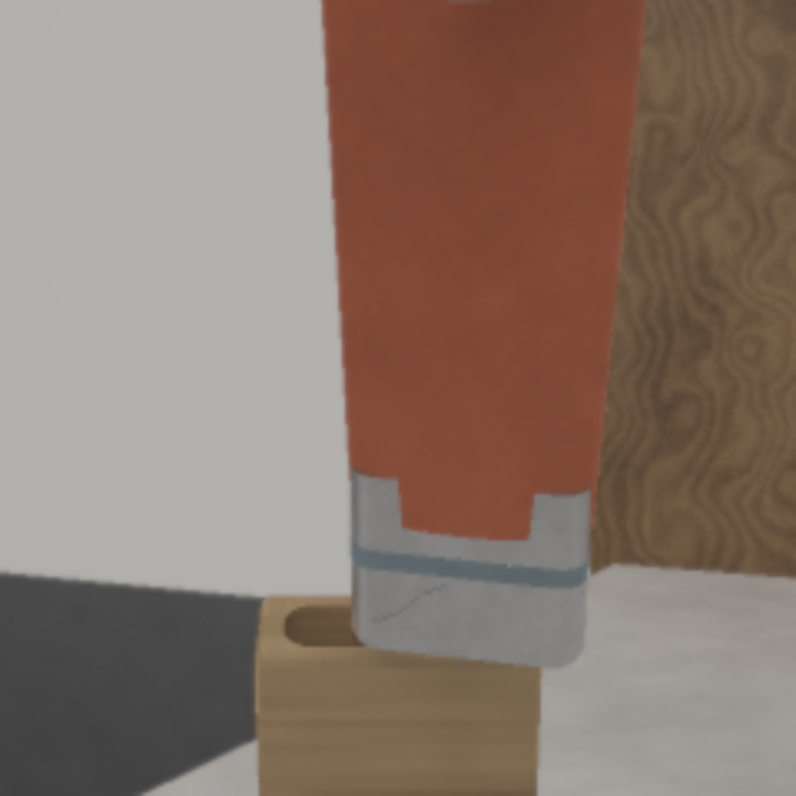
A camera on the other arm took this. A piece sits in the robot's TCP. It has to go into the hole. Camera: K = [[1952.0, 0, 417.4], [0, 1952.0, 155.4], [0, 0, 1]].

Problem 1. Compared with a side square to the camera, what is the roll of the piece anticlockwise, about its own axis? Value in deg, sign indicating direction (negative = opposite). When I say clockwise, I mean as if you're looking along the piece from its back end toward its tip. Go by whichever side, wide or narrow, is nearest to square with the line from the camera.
-8
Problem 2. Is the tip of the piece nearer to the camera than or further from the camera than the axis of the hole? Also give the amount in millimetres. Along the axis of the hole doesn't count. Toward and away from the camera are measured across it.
Nearer, 5 mm
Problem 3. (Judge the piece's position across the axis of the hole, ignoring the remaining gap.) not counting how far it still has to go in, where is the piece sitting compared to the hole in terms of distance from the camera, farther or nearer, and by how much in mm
nearer, 5 mm
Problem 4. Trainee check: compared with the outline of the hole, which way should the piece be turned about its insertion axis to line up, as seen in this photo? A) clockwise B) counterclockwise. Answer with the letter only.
B
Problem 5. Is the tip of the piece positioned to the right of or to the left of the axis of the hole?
Right
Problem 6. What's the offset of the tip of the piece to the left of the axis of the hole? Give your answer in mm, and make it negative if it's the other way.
-4
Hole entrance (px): [398, 625]
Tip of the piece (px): [467, 639]
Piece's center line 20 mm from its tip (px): [474, 323]
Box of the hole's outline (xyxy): [284, 605, 513, 647]
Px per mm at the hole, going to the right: 16.8
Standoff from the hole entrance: 2 mm
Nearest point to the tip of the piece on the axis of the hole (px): [398, 592]
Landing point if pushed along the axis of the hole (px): [466, 673]
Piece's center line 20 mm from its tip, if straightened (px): [474, 323]
